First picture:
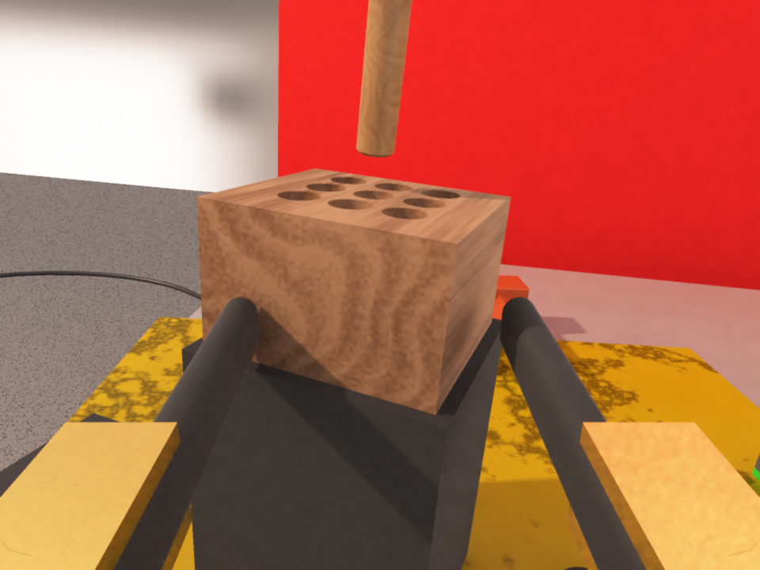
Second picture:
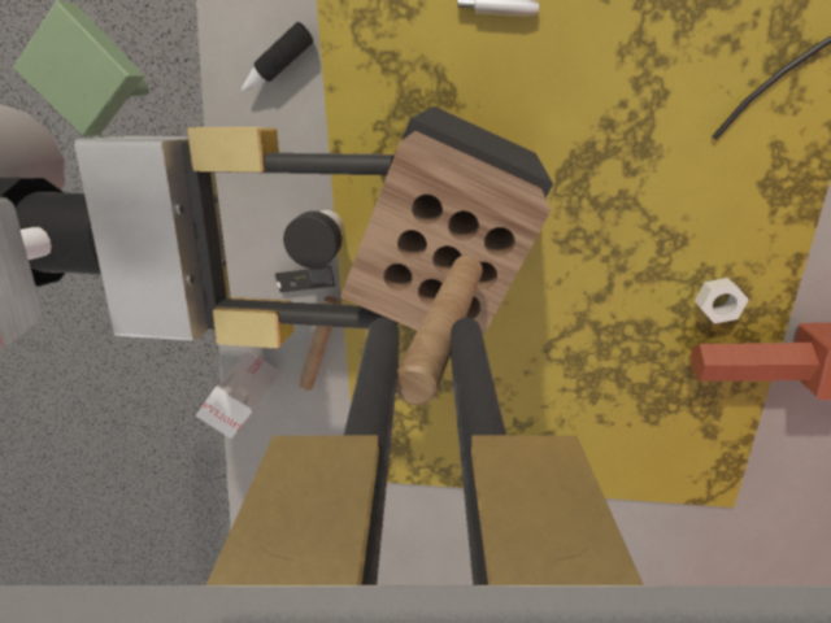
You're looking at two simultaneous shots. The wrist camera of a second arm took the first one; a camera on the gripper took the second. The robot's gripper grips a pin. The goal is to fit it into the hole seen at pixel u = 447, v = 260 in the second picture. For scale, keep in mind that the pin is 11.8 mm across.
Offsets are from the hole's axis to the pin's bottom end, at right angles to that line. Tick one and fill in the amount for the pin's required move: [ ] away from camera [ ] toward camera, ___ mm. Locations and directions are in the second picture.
Away from camera, 2 mm
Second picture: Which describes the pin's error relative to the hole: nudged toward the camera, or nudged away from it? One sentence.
It's nudged toward the camera.
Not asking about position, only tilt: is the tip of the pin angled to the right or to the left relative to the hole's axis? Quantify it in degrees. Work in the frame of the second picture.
7° right
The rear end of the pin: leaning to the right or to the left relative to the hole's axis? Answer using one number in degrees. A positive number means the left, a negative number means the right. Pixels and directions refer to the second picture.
7
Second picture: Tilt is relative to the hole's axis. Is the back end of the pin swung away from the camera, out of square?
Yes
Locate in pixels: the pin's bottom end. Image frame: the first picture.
(375, 153)
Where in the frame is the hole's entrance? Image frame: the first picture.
(373, 194)
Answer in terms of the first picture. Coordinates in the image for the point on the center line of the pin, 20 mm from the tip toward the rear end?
(381, 85)
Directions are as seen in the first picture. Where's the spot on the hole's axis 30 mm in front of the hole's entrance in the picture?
(380, 89)
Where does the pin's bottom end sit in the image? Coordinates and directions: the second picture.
(467, 268)
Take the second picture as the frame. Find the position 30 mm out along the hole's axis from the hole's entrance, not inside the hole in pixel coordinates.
(441, 286)
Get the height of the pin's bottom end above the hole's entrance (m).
0.011
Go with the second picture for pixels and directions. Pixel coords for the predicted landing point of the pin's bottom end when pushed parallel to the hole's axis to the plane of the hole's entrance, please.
(468, 259)
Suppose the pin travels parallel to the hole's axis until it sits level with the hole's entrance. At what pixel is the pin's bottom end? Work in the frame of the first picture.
(372, 189)
